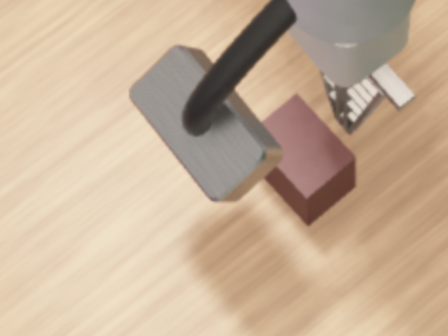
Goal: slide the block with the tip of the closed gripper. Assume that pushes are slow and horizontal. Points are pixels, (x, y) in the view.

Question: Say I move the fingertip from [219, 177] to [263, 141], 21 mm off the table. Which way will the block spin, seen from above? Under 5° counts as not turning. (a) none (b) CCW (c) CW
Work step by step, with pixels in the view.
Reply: In the view, it goes mostly right.
The center of mass is at [302, 160].
The push's line passes above the center of mass.
Pushing right, above the center of mass, turns it clockwise.
Answer: c
